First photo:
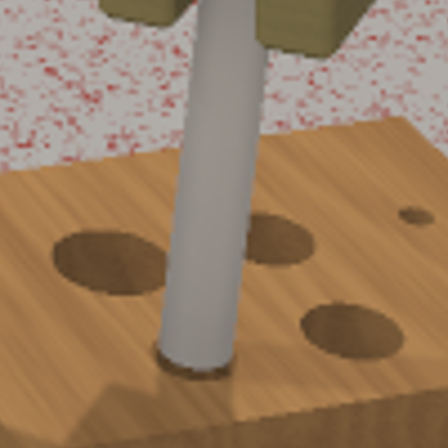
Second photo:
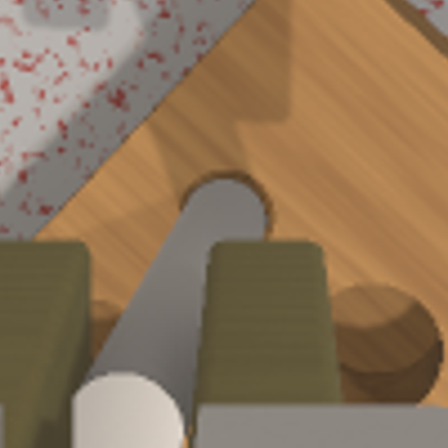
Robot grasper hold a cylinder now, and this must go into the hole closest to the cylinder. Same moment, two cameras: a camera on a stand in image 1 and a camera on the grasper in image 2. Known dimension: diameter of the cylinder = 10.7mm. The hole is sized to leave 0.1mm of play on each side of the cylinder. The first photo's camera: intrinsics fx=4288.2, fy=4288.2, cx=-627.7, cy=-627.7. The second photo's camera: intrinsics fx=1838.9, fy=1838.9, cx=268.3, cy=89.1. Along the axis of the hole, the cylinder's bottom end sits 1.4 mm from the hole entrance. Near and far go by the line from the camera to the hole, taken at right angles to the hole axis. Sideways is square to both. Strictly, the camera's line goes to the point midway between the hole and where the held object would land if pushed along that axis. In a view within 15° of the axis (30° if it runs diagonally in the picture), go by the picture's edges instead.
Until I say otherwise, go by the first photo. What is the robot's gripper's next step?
It's lined up and straight, so push it straight in.

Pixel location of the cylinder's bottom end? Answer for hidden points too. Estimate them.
(195, 348)

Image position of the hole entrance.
(194, 356)

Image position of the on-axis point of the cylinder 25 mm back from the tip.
(213, 200)

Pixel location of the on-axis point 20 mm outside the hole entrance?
(208, 239)

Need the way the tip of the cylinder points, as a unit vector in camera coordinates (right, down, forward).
[-0.04, 0.94, 0.35]

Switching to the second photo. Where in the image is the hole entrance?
(226, 216)

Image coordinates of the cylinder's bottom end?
(225, 219)

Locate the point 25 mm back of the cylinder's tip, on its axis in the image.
(200, 271)

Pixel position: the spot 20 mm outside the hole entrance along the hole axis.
(207, 256)

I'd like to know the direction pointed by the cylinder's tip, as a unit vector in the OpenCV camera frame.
[0.09, -0.17, 0.98]

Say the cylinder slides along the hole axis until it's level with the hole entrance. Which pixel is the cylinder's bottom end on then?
(226, 216)

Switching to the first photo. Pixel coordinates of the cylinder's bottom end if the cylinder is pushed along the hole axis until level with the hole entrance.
(194, 357)
